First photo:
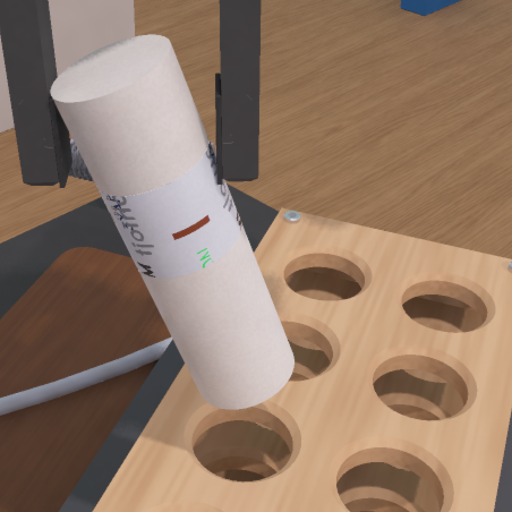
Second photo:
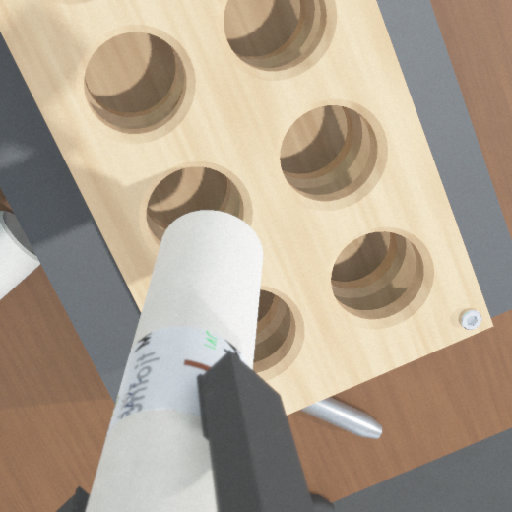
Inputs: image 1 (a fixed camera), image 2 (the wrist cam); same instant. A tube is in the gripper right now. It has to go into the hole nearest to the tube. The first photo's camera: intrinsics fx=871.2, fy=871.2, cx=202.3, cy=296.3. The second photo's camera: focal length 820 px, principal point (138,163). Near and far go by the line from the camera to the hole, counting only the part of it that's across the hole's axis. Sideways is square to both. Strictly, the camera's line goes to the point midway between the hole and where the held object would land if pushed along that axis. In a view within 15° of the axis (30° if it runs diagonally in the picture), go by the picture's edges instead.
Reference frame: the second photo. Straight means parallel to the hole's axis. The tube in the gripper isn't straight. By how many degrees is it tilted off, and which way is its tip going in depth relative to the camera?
8.5°, tip toward the camera
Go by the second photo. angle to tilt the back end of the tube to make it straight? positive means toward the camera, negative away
+8.5°
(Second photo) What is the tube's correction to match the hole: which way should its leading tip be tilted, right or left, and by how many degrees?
Left, 18.6 degrees
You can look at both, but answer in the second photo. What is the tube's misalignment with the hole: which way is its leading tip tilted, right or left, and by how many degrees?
Right, 18.6 degrees
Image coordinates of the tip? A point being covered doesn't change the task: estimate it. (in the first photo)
(246,374)
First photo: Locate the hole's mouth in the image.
(242,436)
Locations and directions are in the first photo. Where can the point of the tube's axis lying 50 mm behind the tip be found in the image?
(171,205)
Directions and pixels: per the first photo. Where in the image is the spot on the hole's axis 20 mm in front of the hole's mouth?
(246,379)
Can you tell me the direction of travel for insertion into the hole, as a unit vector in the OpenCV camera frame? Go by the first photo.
[-0.01, 0.78, 0.62]
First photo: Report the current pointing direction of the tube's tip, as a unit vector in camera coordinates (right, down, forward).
[0.34, 0.74, 0.58]
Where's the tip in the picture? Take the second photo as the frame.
(211,250)
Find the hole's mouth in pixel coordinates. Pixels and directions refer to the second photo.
(196,216)
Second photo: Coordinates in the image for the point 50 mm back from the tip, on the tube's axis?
(181,411)
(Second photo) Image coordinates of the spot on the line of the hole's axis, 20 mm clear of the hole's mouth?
(207,244)
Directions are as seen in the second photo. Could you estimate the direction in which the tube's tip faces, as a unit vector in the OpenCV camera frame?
[0.19, -0.49, 0.85]
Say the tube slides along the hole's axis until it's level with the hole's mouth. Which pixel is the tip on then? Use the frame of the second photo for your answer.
(198,218)
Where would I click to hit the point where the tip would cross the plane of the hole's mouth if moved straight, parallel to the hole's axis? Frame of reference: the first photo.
(243,439)
